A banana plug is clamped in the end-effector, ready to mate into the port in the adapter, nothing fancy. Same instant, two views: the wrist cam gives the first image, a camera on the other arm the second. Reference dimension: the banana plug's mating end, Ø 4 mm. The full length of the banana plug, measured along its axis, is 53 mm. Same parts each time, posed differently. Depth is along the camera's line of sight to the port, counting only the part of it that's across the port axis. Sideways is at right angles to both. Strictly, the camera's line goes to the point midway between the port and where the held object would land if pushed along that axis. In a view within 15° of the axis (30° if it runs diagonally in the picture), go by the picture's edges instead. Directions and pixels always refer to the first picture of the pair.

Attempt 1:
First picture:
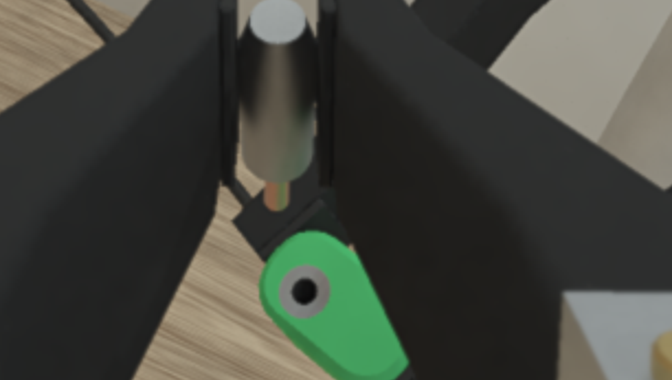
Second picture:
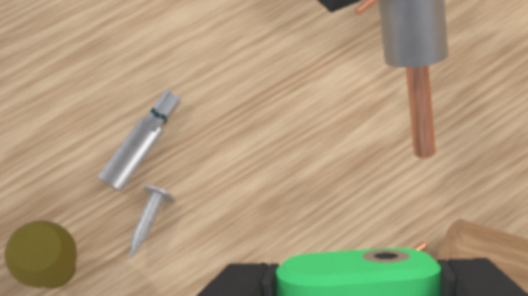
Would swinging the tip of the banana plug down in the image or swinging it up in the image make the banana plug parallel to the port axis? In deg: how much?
Up, 3°
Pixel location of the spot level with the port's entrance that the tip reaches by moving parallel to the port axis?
[304, 242]

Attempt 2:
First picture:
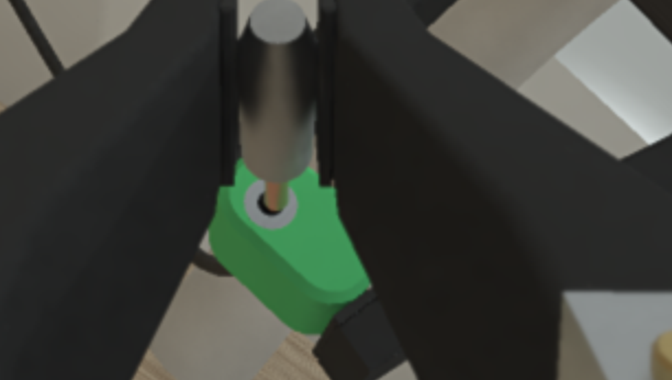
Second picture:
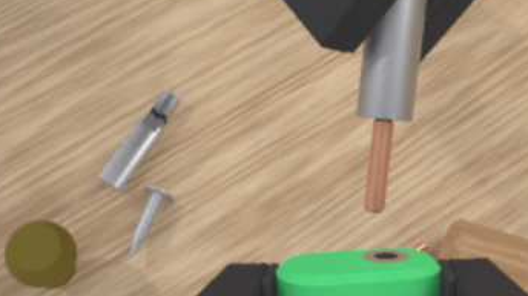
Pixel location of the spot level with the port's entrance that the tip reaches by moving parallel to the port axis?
[268, 220]

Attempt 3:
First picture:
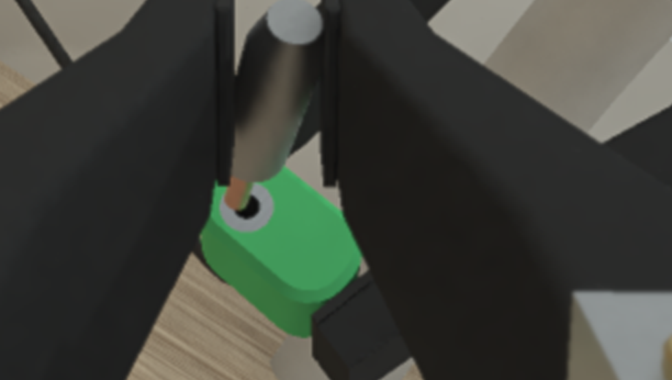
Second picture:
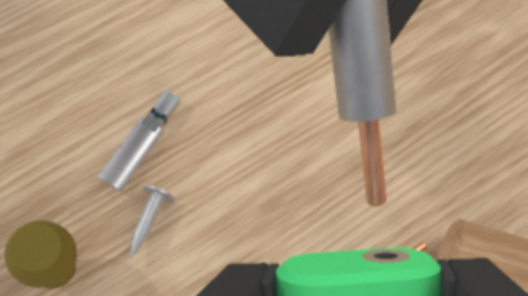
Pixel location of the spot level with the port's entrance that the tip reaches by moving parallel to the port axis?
[236, 224]

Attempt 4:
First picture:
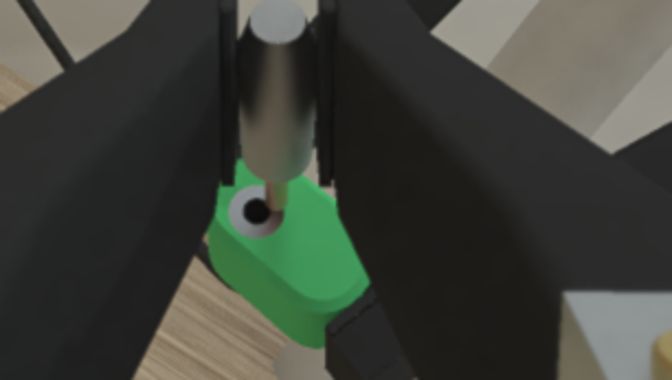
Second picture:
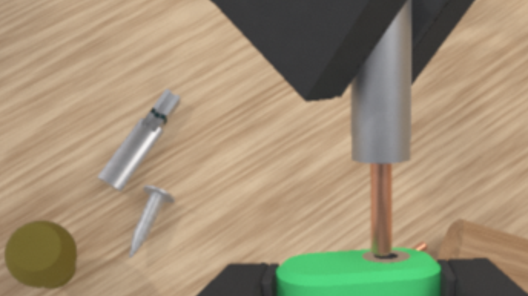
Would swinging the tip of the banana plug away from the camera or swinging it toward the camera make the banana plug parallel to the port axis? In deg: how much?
0°
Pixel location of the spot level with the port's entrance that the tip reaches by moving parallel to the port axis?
[276, 204]

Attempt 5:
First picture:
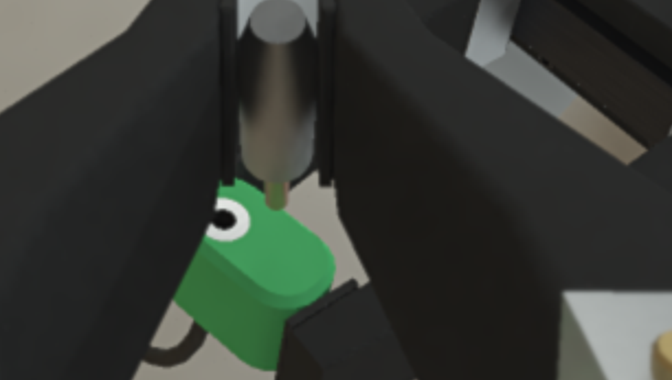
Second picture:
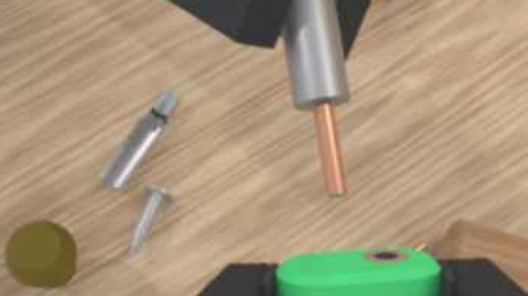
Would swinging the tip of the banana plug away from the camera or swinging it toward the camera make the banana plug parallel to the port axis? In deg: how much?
Toward, 18°
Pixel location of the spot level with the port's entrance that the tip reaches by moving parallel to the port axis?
[266, 248]

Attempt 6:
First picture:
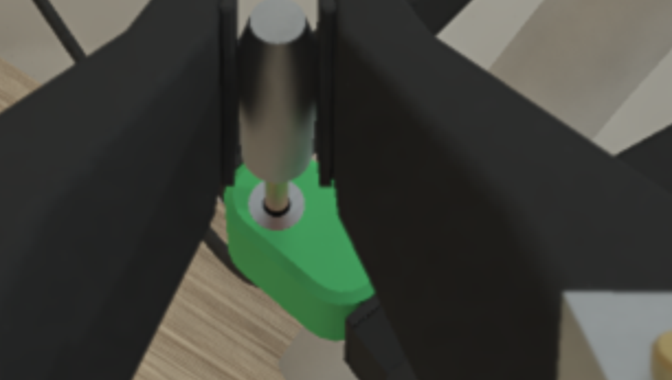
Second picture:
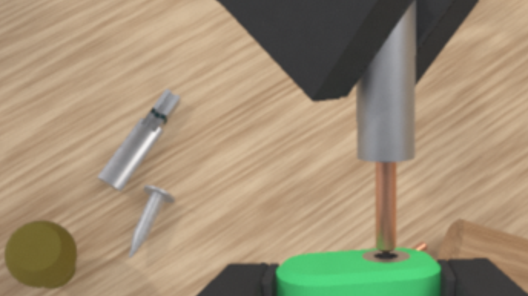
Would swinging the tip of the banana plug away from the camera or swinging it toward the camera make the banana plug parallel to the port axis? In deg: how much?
0°
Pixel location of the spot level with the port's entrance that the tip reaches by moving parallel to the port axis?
[276, 204]
